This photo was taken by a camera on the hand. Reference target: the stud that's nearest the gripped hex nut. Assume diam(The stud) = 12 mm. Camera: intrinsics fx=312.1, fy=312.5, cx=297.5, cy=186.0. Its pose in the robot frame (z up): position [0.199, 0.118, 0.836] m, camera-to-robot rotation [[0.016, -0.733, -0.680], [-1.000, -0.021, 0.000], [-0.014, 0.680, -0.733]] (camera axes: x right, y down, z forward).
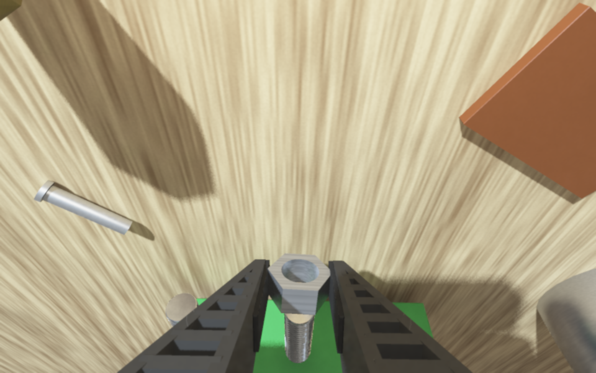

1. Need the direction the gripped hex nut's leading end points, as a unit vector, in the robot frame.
[-0.93, 0.05, 0.35]
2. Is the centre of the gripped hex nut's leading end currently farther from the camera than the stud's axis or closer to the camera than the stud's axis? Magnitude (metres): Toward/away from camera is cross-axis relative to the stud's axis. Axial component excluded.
0.000 m
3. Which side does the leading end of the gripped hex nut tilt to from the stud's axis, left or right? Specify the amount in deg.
left, 2.7°
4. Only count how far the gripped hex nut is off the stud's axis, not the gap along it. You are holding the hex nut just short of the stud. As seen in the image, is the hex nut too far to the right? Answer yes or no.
No
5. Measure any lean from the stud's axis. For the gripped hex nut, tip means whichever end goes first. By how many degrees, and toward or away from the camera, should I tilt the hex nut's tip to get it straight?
20.8 degrees, away from the camera.
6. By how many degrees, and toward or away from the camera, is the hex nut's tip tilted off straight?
20.8 degrees, toward the camera.
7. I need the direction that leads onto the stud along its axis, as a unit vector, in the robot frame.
[-1.00, 0.00, 0.00]
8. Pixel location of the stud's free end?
(299, 309)
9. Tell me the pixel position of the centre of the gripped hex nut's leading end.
(298, 294)
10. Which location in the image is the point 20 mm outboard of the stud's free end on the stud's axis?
(300, 281)
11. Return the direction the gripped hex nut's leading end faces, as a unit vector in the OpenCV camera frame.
[-0.07, 0.92, 0.38]
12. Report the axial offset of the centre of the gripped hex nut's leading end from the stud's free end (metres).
0.011 m
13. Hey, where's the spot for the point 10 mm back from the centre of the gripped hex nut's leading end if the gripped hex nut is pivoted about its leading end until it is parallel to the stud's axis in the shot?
(298, 279)
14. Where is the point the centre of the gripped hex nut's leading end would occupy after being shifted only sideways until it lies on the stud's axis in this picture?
(300, 294)
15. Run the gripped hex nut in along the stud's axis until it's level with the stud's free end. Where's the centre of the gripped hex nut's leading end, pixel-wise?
(297, 308)
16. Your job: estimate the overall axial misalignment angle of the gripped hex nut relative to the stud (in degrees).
20.9°
